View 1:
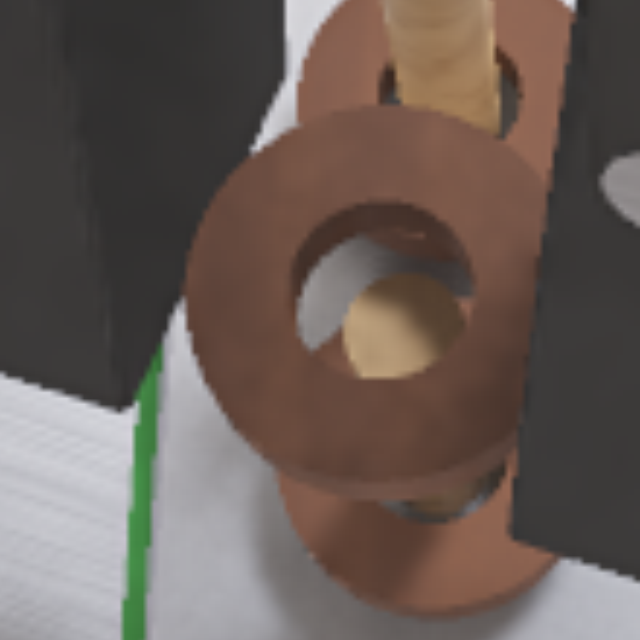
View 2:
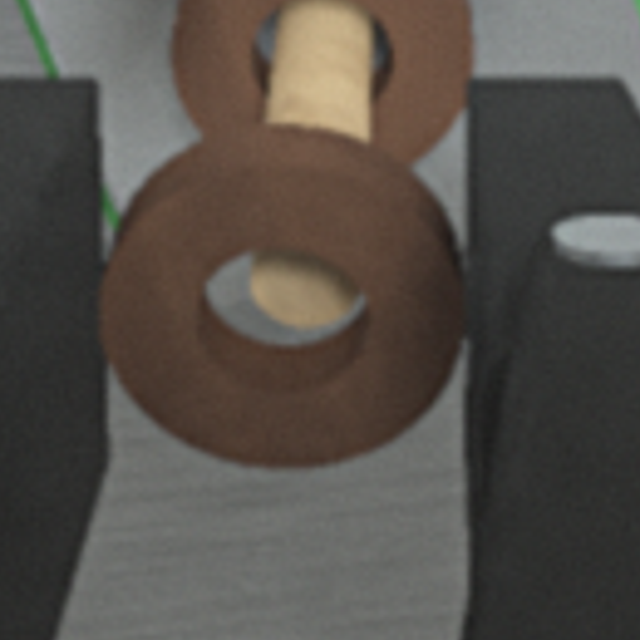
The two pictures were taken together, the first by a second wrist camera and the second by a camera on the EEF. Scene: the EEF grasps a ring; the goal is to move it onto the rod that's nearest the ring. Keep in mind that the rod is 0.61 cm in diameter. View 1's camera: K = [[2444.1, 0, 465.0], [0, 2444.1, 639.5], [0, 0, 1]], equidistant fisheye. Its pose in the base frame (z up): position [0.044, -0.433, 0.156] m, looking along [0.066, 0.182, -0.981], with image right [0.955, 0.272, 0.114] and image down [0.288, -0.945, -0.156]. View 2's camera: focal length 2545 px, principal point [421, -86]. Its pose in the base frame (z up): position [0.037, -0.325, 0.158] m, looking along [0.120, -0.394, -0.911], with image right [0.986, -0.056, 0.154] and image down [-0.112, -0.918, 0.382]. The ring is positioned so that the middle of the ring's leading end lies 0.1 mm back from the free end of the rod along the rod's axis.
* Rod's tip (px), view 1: [404, 331]
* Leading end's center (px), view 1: [387, 315]
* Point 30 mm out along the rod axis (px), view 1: [349, 109]
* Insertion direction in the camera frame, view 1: [0.05, 0.16, 0.99]
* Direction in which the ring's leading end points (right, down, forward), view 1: [0.05, 0.16, 0.99]
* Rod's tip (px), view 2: [306, 280]
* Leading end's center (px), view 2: [286, 274]
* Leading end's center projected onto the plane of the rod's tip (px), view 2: [286, 272]
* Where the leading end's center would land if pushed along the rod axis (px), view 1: [388, 316]
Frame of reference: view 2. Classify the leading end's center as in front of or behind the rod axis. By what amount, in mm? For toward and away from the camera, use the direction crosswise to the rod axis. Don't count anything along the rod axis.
0 mm
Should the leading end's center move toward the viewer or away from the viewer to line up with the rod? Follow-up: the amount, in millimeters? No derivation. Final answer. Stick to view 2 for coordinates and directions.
0 mm
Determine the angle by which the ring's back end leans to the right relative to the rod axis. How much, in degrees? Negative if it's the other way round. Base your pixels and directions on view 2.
0.0
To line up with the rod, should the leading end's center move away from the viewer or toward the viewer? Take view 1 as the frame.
Toward
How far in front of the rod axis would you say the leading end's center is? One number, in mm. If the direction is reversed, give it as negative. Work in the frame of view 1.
-1
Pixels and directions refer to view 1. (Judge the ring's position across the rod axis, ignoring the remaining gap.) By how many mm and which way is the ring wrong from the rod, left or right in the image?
1 mm left
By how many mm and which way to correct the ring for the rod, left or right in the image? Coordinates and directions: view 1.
1 mm right
